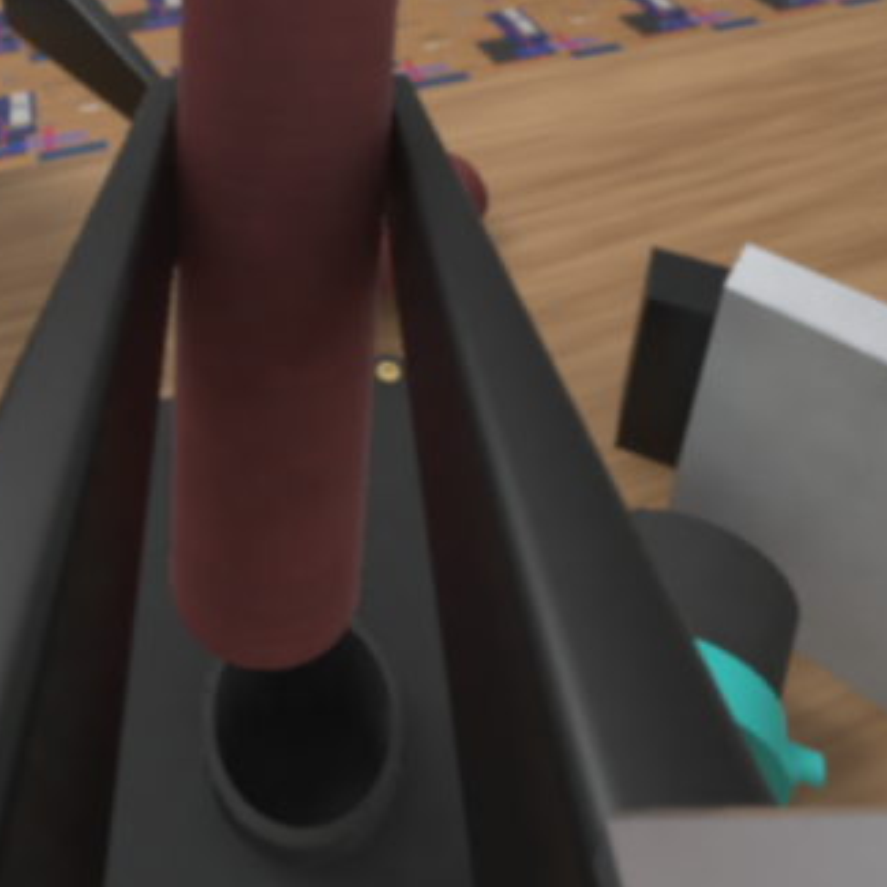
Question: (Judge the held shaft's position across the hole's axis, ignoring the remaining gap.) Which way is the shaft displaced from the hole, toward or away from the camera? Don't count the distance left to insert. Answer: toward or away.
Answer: away
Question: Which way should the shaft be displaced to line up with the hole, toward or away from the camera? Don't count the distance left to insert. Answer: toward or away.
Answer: toward
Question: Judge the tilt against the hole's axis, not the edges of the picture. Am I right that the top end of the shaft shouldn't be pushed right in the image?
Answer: Yes
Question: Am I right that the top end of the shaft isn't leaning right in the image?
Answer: No
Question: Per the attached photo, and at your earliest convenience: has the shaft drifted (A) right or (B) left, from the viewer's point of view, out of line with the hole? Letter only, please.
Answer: B
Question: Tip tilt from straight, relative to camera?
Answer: 12° toward the camera.
